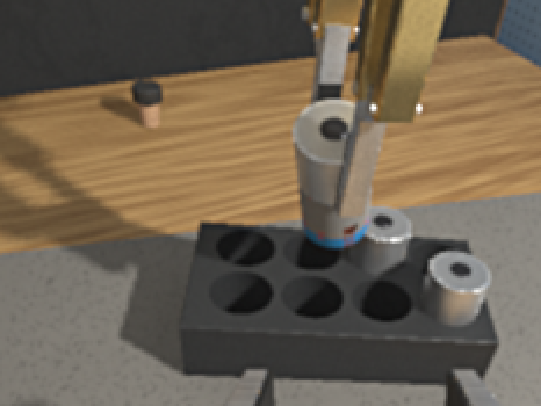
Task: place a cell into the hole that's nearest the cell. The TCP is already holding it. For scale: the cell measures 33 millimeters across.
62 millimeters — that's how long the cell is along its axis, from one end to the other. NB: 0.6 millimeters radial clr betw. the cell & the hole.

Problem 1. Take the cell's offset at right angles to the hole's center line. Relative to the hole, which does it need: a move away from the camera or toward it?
toward
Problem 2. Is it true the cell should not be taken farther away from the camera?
Yes
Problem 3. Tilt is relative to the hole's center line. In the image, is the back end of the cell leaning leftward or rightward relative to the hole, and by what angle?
Leftward, 5.2°
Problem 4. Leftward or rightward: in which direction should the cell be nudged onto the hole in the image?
Leftward
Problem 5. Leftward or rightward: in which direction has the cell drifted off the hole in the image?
Rightward
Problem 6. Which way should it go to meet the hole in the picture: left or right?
Left
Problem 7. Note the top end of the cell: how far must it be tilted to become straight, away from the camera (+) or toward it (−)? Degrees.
19.9°
